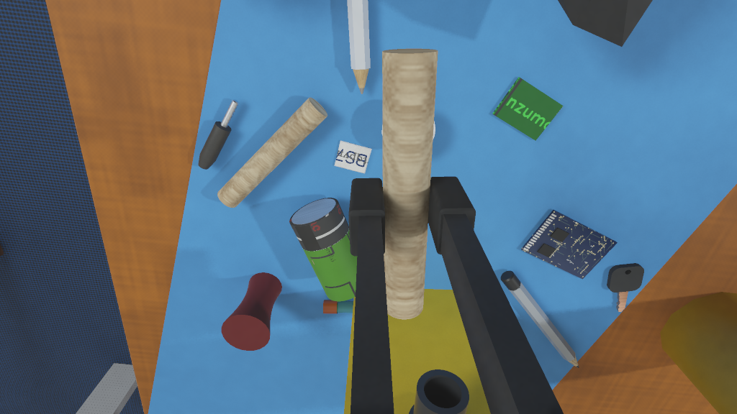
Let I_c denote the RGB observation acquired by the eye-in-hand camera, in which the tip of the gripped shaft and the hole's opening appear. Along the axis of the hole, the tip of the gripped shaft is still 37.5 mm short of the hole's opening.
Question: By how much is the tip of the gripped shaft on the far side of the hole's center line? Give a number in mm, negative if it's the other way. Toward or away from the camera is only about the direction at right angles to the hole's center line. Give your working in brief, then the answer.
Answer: Leading end at [403, 305], hole at [442, 391]
Gap along the axis ≈ 37.5 mm
Pushed straight in, it lands at [396, 376]
Its miss has a component of 4.7 px away from the camera
Scale that way ≈ 2.1 px/mm
Offset = 4.7 / 2.1 = 2.2 mm
Answer: 2.2
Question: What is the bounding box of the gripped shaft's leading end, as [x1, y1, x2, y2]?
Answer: [383, 292, 423, 319]
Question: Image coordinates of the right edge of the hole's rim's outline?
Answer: [461, 395]
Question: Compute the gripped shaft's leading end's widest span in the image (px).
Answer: 40 px
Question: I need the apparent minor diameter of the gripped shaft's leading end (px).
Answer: 27 px
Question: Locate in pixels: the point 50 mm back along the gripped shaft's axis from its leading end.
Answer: [406, 178]
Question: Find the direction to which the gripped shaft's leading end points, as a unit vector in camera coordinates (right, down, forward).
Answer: [0.02, 0.89, 0.45]
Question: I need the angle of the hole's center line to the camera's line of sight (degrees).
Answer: 39 degrees
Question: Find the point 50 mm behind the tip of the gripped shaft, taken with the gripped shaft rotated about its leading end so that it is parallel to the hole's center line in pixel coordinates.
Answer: [414, 178]
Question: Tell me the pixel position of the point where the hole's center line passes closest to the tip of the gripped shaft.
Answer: [455, 318]
